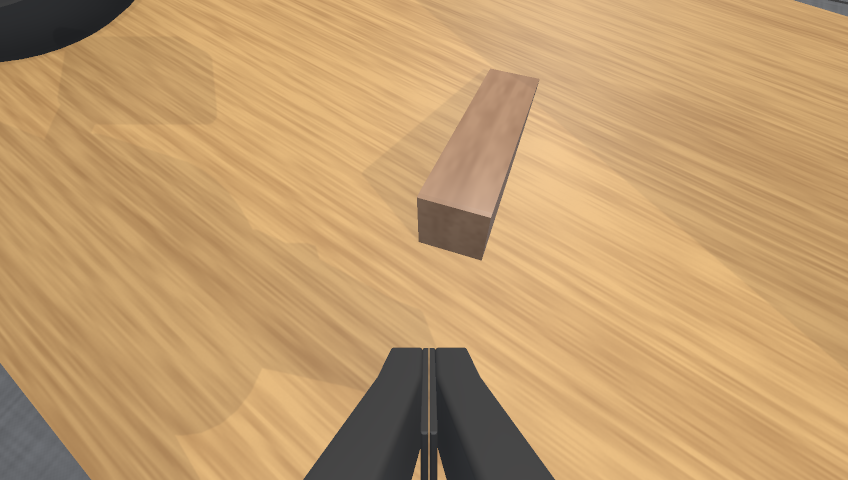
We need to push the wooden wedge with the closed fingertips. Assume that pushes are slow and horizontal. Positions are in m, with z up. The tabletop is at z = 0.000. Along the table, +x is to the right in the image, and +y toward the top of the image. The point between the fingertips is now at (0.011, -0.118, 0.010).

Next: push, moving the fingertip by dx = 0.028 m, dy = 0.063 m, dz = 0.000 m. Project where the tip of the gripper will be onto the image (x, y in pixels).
(500, 208)

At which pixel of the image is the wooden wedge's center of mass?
(479, 161)

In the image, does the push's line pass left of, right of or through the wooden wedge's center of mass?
Right of it

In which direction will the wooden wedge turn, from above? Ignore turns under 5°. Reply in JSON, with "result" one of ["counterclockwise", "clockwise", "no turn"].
{"result": "counterclockwise"}

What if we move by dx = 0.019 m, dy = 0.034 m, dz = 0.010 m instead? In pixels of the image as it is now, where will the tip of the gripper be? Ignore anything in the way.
(486, 264)
